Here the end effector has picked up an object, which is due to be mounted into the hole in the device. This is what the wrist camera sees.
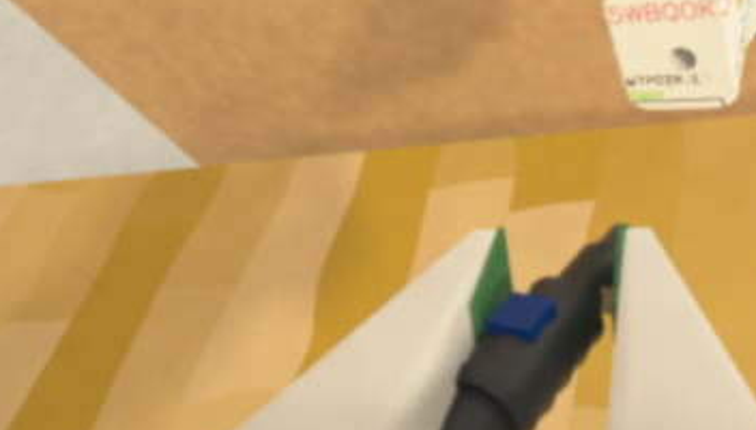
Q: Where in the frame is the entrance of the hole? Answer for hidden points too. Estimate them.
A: (682, 59)
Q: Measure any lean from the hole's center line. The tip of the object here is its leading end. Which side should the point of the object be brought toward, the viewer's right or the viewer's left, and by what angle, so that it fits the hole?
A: The viewer's left, 15°
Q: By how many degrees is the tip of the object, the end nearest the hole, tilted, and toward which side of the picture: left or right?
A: 15° to the right
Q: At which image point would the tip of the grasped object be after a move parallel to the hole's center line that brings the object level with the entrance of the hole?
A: (679, 52)
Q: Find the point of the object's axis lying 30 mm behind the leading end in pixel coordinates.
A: (512, 378)
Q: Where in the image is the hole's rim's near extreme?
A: (685, 48)
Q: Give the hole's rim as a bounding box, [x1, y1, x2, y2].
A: [668, 47, 696, 71]
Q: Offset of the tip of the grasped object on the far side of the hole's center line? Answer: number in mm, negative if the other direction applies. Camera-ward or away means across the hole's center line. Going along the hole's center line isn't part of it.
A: -1.6
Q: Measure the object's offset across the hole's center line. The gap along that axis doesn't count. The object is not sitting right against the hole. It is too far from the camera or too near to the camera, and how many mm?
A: Too near to the camera, by 1.6 mm.
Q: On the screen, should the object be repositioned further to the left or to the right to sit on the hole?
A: It should be repositioned further to the right.
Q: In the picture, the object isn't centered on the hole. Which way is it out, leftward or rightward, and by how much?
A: Leftward, 0.9 mm
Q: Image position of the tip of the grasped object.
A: (625, 238)
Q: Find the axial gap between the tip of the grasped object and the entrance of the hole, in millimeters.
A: 48.5 mm
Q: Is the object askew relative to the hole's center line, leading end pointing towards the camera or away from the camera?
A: Away
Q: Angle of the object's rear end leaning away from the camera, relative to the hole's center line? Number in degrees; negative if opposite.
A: -13
